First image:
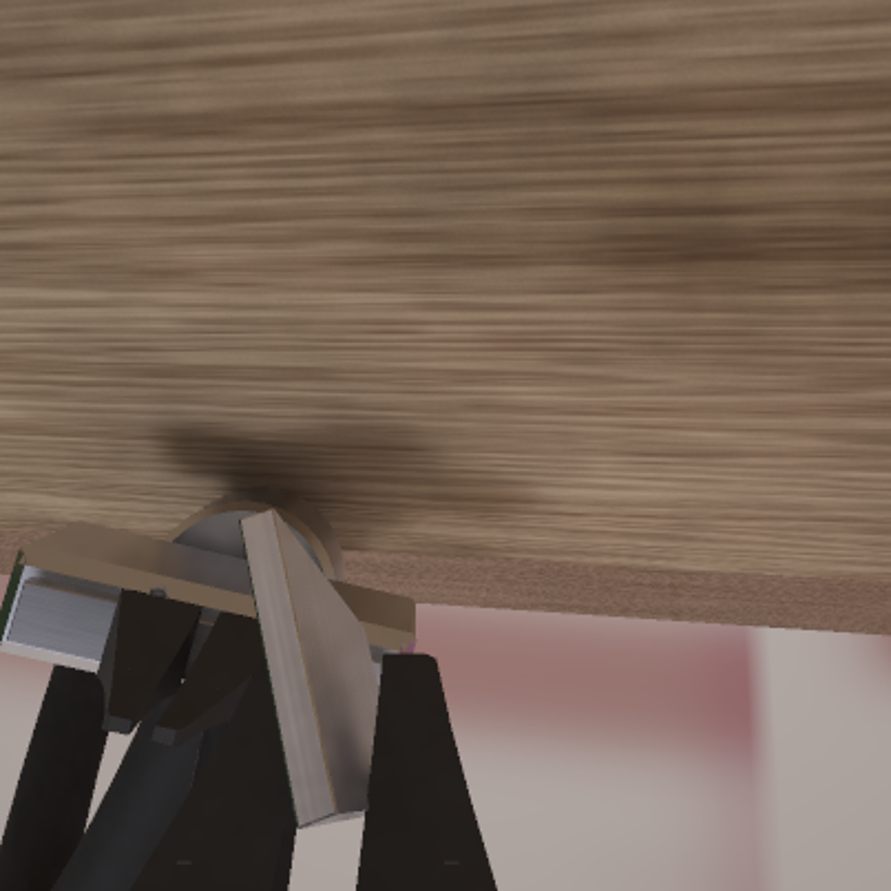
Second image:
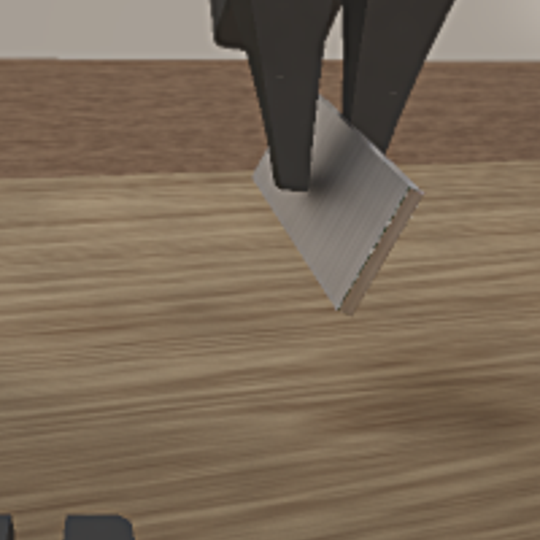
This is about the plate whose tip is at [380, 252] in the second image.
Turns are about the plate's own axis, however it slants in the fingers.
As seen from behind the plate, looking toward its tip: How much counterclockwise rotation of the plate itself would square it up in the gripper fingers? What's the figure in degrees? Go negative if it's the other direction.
-18
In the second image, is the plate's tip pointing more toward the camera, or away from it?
Toward
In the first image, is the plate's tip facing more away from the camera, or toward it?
Away
